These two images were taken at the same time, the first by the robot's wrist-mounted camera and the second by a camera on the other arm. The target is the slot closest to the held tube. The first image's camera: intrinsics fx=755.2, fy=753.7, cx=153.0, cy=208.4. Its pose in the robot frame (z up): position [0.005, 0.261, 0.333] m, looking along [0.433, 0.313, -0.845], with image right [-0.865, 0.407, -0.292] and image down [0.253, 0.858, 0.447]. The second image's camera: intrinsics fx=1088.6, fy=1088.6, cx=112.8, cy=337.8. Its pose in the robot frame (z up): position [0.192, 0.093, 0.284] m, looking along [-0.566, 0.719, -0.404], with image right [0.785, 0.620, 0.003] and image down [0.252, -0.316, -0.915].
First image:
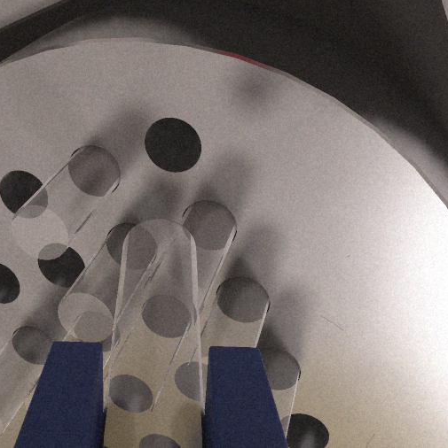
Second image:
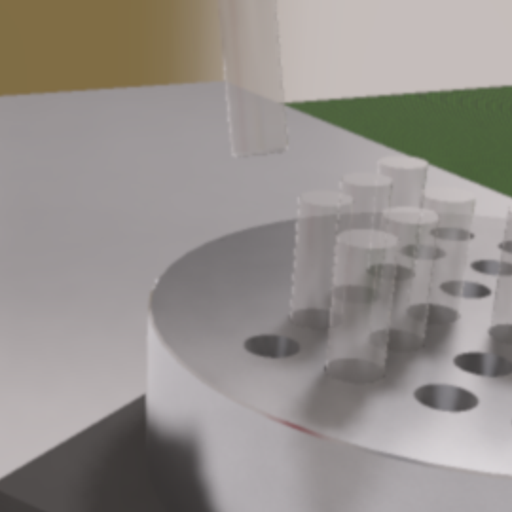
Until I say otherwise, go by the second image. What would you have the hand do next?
Tilt the held tube's tail end 9 degrees right and 13 degrees towards the camera, pivoting on its tip. Shift the held tube 6 mm right and 8 mm towards the camera. Then push it straight in.
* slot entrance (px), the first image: (172, 145)
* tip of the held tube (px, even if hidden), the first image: (159, 247)
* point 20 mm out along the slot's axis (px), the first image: (147, 181)
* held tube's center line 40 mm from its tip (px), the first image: (154, 403)
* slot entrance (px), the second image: (271, 346)
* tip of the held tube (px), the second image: (260, 154)
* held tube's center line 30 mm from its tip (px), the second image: (248, 21)
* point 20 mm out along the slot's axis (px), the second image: (277, 268)
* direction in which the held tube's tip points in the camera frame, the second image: [0.11, 0.98, 0.17]
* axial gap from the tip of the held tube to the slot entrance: 45 mm
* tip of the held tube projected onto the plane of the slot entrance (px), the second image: (250, 330)
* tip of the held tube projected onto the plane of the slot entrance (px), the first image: (215, 151)
